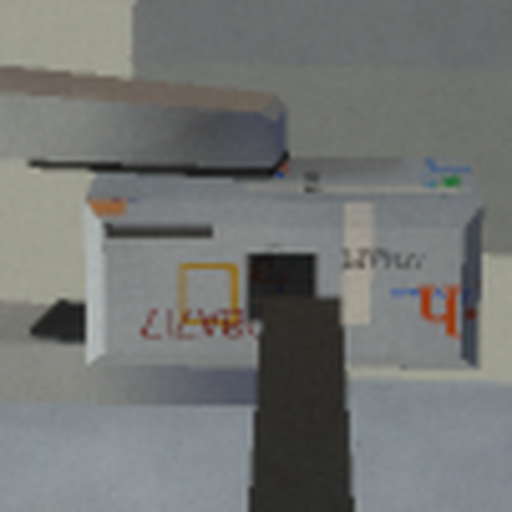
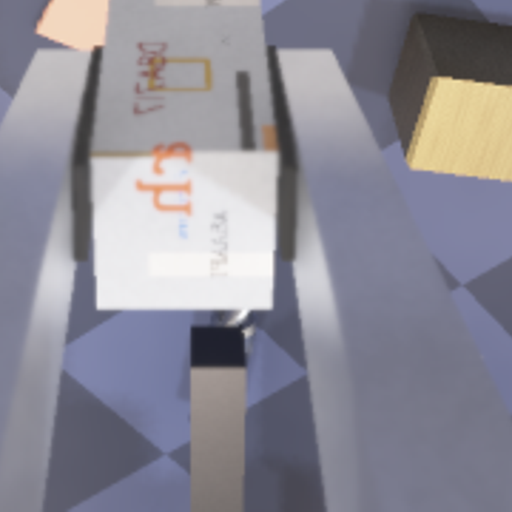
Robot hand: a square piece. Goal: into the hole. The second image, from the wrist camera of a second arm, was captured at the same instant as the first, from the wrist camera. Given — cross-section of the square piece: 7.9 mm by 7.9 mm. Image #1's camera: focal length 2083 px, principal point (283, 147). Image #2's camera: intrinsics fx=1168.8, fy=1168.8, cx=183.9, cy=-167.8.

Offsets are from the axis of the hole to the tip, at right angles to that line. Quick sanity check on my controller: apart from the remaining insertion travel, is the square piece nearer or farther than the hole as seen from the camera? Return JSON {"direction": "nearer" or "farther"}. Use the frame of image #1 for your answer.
{"direction": "nearer"}
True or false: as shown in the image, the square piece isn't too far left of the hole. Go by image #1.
True
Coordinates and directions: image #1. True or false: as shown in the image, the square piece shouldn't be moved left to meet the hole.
False
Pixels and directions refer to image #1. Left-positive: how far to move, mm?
2.3 mm
